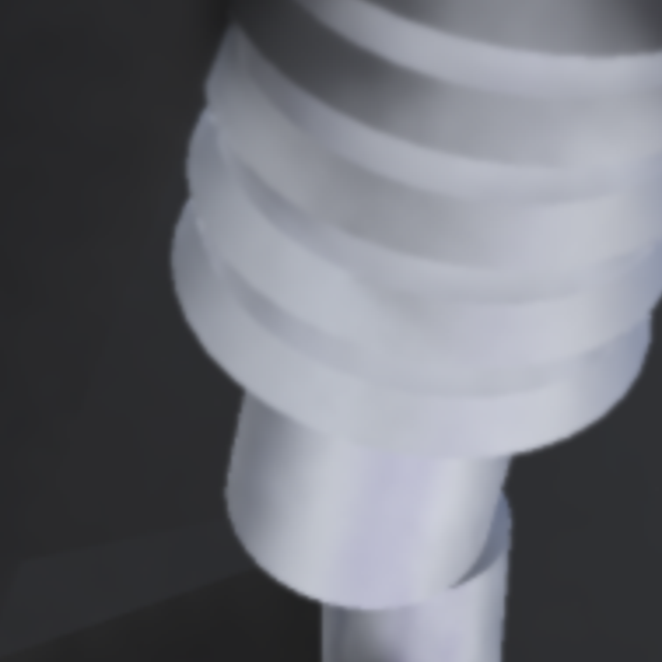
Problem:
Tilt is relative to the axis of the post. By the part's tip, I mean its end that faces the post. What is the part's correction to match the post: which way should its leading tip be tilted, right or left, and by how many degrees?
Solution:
Right, 9 degrees
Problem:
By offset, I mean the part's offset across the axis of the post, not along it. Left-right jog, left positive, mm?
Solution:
-5 mm
